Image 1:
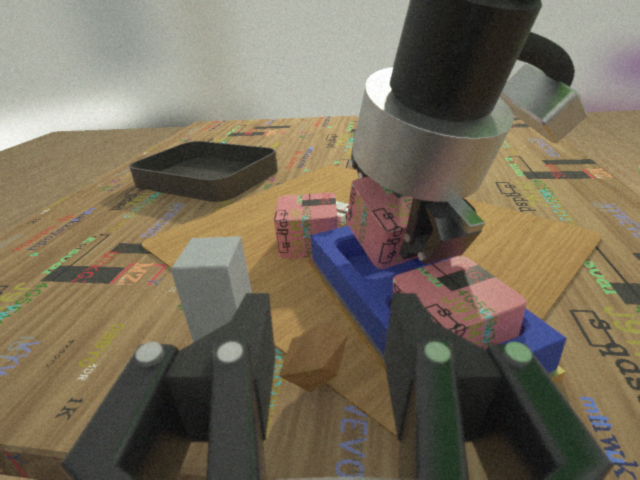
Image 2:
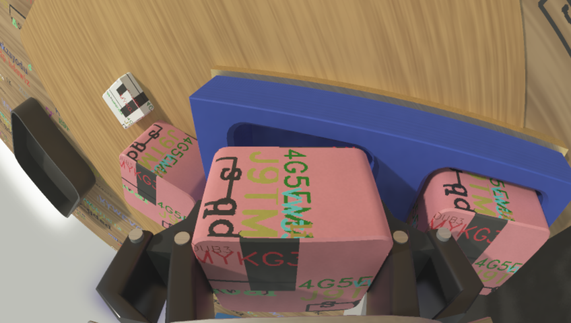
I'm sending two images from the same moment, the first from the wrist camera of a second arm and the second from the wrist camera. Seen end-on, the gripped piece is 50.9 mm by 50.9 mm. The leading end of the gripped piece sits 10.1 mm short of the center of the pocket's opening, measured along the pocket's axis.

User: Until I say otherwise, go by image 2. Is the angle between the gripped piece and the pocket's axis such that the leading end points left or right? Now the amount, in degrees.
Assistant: 18° left

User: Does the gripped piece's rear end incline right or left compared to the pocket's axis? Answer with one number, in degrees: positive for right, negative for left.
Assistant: +18

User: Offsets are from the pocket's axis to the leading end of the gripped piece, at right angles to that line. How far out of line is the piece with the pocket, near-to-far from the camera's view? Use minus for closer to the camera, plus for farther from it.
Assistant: -6.0 mm

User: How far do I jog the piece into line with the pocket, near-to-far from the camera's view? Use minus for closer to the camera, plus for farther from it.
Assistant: +6.0 mm

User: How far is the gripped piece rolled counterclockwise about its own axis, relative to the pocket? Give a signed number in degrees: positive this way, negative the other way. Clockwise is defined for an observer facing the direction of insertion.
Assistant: 0

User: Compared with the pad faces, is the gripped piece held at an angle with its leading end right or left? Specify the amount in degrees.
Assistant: 0°
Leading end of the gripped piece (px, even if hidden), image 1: (392, 234)
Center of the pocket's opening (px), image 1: (384, 248)
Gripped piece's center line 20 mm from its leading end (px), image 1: (397, 213)
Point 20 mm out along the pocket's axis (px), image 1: (384, 223)
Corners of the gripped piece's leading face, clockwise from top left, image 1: (345, 219), (404, 204), (442, 250), (377, 270)
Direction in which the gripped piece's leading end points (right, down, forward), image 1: [-0.04, 0.68, 0.73]
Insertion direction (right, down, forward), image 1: [0.07, 0.87, 0.49]
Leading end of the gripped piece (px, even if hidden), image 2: (289, 199)
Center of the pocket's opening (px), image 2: (296, 191)
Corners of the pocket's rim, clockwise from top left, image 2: (229, 123), (377, 154), (349, 245), (241, 216)
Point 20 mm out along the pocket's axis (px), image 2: (280, 228)
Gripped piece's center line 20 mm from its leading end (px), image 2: (290, 244)
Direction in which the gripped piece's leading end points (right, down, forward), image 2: [0.00, -0.66, 0.75]
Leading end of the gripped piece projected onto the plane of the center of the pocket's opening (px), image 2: (297, 181)
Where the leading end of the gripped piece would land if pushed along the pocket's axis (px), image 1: (391, 246)
